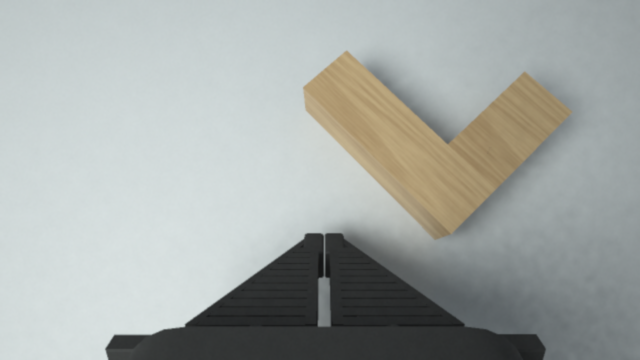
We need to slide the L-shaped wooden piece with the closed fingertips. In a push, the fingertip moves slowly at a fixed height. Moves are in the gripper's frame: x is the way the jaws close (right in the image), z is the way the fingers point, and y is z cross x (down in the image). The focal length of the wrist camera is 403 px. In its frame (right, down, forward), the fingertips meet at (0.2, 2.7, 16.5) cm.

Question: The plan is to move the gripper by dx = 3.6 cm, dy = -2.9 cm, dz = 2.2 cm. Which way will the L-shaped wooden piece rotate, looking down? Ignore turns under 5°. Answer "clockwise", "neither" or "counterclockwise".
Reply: neither

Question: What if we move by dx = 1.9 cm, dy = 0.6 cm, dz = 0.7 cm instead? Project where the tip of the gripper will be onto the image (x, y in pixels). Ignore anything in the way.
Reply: (367, 247)

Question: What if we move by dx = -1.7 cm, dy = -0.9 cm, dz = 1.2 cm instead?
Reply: (283, 212)
